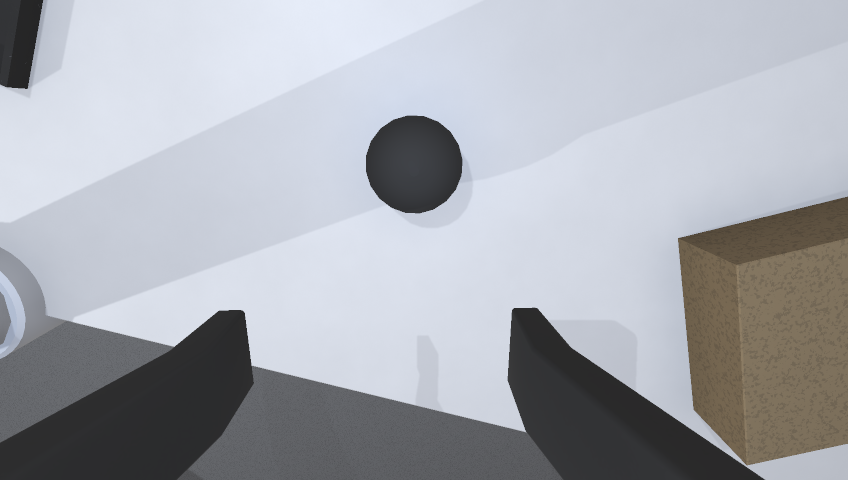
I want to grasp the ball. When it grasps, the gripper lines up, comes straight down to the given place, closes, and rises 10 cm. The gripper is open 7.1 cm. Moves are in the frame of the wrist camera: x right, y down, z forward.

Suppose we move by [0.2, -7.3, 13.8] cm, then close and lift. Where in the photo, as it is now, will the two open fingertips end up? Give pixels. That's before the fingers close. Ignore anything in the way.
[348, 166] and [467, 166]

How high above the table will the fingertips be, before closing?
3.7 cm

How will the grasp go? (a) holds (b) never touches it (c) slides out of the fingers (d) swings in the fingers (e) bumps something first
a

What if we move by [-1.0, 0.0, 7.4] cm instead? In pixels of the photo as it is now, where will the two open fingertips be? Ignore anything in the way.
[294, 306] and [452, 304]

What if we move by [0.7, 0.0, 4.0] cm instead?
[314, 320] and [507, 319]

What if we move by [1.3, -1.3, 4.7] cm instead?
[334, 282] and [519, 280]

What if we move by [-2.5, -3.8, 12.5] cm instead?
[295, 225] and [420, 225]

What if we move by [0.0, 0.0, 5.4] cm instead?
[305, 314] and [482, 312]

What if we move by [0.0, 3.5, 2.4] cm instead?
[279, 437] and [495, 434]

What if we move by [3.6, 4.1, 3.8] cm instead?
[392, 435] and [587, 432]
